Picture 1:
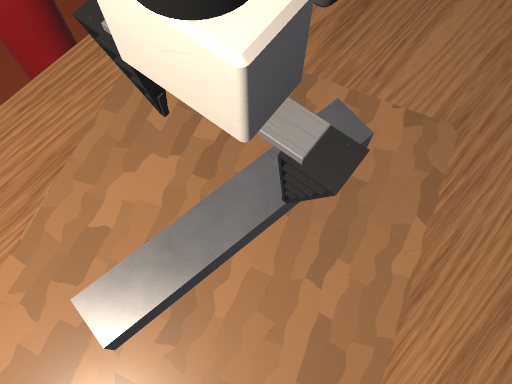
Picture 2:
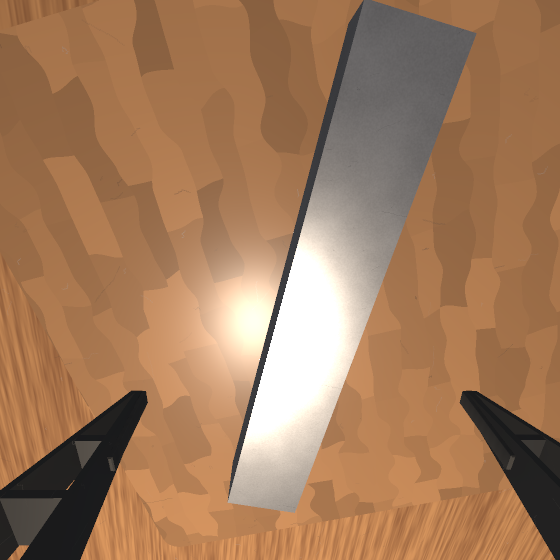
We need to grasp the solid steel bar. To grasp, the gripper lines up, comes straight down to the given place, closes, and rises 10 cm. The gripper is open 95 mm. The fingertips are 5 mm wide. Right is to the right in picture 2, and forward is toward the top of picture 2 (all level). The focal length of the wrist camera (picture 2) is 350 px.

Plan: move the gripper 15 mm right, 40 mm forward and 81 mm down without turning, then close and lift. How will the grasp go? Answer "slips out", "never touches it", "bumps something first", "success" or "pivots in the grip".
pivots in the grip

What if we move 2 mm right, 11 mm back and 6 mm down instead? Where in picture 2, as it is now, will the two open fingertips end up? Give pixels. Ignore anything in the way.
[164, 412] and [452, 412]

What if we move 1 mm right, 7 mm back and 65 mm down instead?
[197, 316] and [394, 317]

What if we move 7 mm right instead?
[170, 396] and [483, 396]
